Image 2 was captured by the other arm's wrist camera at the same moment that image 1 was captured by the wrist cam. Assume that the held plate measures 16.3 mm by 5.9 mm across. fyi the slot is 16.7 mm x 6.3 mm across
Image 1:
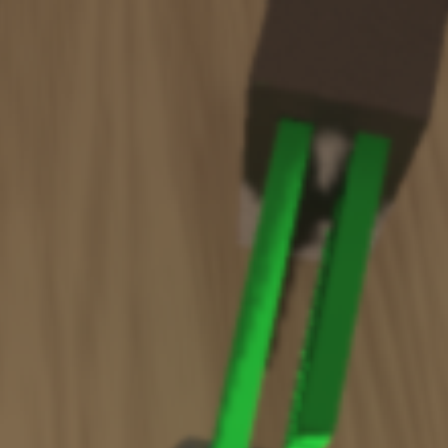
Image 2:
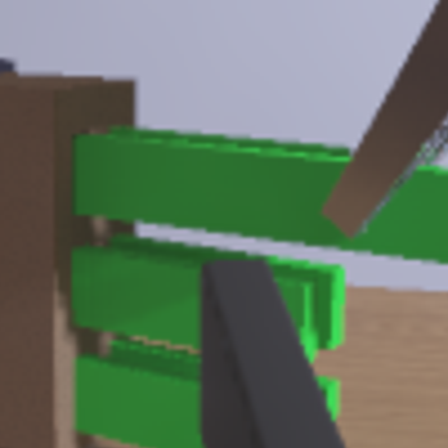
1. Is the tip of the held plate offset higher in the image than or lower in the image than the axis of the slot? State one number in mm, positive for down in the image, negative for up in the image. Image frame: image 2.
0.1
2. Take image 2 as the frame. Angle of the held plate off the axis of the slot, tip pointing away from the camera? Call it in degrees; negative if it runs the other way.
0
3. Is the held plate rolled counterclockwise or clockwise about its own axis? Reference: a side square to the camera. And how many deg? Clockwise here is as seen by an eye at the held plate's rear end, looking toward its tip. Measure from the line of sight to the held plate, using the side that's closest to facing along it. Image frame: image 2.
counterclockwise, 11°
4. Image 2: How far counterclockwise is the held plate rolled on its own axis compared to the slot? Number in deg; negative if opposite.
0
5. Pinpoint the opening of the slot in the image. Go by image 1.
(294, 139)
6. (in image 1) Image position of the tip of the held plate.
(294, 140)
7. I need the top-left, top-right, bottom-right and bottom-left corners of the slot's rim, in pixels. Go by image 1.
(280, 115), (315, 122), (306, 162), (274, 155)
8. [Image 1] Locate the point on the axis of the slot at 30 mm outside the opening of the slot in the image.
(260, 290)
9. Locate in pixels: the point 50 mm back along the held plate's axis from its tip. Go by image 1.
(239, 402)
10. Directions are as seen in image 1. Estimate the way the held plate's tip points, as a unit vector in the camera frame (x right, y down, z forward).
[0.18, -0.97, 0.17]
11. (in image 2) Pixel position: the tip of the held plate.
(82, 173)
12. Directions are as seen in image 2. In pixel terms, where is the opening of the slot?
(81, 172)
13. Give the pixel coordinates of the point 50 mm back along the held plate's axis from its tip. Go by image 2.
(300, 198)
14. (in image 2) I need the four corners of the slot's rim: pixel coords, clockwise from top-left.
(72, 134), (90, 131), (89, 209), (72, 214)
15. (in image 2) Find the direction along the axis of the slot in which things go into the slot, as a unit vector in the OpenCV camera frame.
[-0.84, -0.12, 0.53]
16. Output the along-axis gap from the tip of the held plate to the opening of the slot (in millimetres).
0.2 mm
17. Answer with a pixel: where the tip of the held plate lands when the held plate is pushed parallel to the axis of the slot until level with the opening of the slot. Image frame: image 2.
(81, 173)
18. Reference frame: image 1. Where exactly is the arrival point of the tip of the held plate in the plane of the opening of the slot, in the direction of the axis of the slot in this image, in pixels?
(294, 140)
